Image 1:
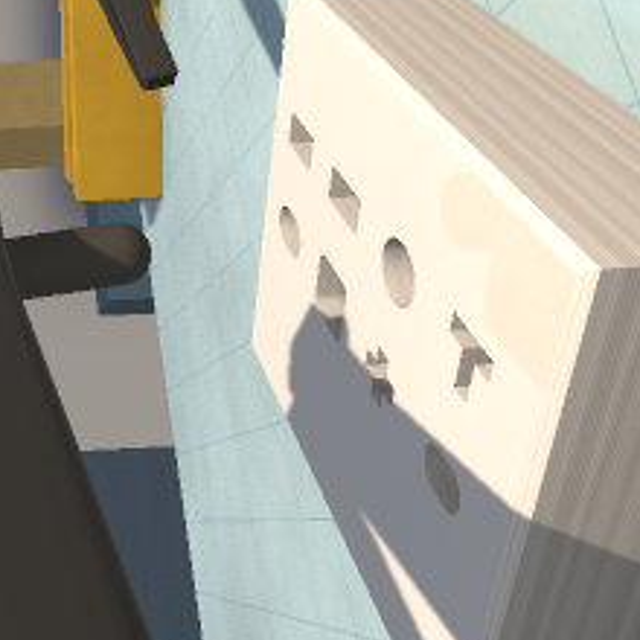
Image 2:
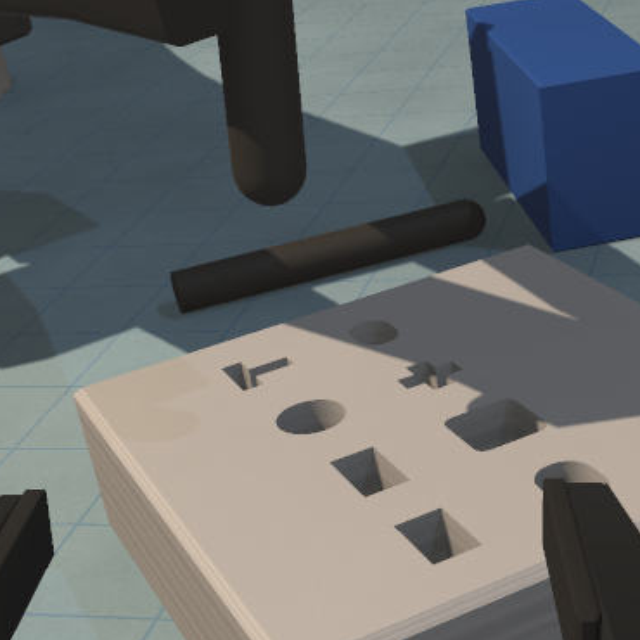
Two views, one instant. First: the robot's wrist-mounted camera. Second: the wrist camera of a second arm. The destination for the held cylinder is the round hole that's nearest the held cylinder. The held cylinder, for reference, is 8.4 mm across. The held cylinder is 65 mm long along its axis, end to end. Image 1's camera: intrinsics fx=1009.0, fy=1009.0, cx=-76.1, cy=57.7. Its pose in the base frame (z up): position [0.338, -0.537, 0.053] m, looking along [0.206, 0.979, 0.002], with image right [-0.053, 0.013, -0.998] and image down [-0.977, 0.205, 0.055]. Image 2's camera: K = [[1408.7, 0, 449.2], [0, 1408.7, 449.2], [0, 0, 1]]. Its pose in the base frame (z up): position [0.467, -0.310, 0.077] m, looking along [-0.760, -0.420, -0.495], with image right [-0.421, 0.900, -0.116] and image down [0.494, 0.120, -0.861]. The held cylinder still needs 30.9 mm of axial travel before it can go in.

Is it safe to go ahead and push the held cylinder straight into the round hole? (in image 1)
No. Tilt the held cylinder's back end 5.3° up in the image and 2.4° closer to the camera, pivoting on its tip. Move the held cylinder 0.48 cm down in the image and 0.36 cm closer to the camera. Then guide it straight in.
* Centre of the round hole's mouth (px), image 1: (397, 272)
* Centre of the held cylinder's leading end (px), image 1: (150, 248)
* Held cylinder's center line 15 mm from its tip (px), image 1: (39, 265)
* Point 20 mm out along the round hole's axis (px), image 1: (243, 281)
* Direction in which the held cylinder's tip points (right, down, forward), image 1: [0.99, -0.15, -0.02]
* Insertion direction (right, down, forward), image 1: [1.00, -0.05, 0.00]
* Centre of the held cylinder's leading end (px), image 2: (272, 204)
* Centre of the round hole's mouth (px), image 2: (311, 416)
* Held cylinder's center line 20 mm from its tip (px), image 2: (255, 24)
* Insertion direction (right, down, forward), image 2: [0.12, 0.86, 0.50]
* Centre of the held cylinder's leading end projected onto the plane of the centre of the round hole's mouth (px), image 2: (317, 438)
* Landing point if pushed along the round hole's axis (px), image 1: (380, 236)
